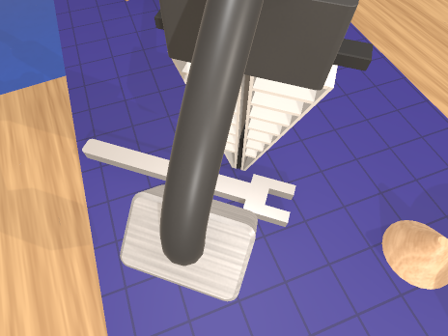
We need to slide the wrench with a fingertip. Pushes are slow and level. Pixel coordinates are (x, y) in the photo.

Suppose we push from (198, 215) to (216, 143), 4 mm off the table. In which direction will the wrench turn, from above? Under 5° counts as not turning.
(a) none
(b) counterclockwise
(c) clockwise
b

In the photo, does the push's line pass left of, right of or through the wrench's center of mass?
Right of it

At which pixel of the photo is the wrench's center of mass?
(192, 177)
